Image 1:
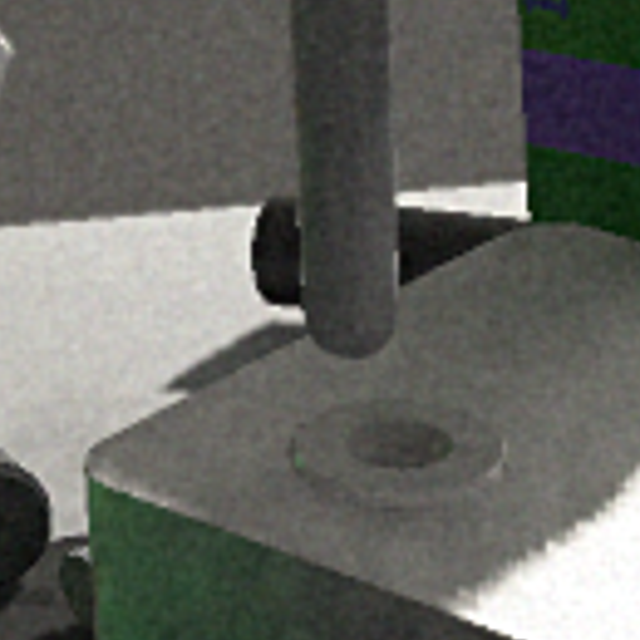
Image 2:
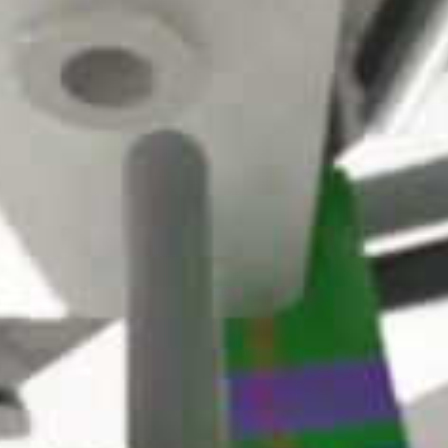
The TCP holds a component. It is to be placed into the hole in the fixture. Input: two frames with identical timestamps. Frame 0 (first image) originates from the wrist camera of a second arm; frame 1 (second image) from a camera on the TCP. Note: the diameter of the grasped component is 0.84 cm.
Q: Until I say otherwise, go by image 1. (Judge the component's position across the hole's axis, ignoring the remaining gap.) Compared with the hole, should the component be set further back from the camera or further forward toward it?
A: Further forward
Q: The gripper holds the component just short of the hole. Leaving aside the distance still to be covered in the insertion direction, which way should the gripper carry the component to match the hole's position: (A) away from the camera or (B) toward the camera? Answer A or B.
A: B
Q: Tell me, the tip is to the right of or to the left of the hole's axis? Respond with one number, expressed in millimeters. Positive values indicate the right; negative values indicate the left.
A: -4
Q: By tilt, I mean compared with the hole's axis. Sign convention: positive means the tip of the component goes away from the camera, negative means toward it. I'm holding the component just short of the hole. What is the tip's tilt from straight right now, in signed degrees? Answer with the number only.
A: -2
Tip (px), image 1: (352, 355)
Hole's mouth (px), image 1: (398, 444)
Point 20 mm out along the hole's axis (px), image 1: (399, 229)
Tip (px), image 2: (164, 136)
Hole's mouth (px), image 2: (109, 79)
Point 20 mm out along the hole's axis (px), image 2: (100, 253)
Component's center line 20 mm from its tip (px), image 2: (171, 322)
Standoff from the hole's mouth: 7 mm
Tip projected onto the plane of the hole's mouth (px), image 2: (165, 82)
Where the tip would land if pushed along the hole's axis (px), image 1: (352, 424)
